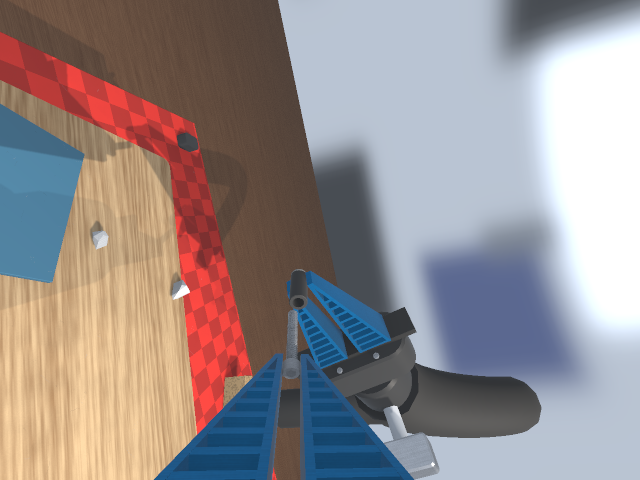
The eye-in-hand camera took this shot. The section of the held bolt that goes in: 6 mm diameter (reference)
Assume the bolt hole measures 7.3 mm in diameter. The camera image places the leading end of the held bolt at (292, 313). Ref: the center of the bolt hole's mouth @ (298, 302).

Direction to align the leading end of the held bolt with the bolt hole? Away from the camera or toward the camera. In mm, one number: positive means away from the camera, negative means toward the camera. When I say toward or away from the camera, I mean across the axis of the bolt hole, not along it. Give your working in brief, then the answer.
Leading end at (292, 313), bolt hole at (298, 302)
Gap along the axis ≈ 0.2 mm
Pushed straight in, it lands at (292, 313)
Its miss has a component of 10.6 px away from the camera
Scale that way ≈ 1.24 px/mm
Offset = 10.6 / 1.24 = 8.5 mm
Final answer: -8.5
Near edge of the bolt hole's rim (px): (298, 298)
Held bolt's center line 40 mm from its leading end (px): (291, 367)
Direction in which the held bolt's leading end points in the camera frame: [-0.07, -0.46, 0.89]
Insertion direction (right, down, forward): [-0.05, -0.46, 0.89]
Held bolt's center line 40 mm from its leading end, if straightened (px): (290, 367)
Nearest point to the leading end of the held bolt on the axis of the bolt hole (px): (298, 302)
